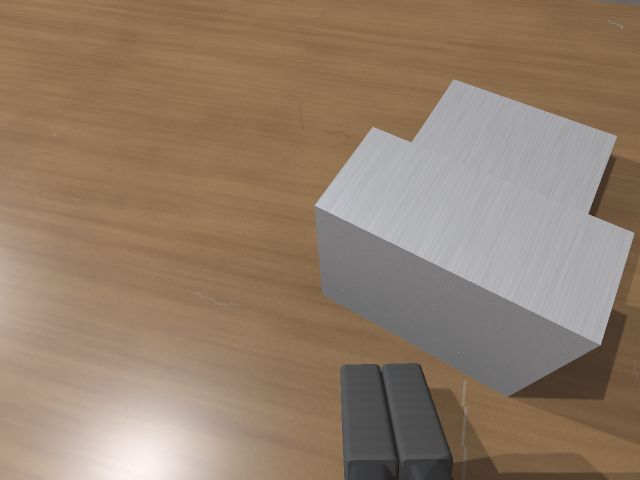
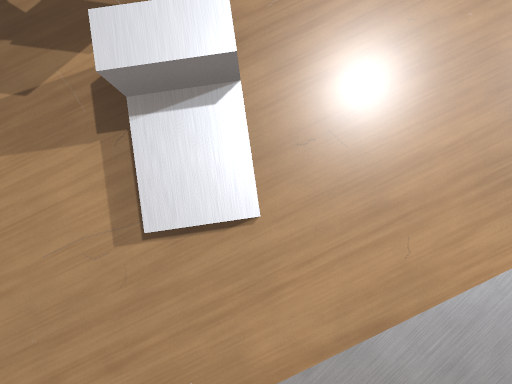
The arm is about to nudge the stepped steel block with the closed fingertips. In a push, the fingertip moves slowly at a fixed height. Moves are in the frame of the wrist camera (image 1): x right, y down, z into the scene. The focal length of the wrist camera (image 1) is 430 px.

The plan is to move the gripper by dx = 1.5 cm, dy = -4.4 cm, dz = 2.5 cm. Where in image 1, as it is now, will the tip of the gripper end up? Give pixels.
(419, 208)

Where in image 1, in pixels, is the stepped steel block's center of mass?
(465, 230)

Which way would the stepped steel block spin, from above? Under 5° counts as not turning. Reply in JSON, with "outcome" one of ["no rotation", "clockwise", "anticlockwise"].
{"outcome": "clockwise"}

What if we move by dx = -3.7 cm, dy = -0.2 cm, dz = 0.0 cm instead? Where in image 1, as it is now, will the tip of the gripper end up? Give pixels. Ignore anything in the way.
(217, 382)

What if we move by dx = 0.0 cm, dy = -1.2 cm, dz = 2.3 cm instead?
(369, 321)

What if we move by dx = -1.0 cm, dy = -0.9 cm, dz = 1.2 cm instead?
(335, 341)

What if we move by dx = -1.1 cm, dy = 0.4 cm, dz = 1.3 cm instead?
(332, 388)
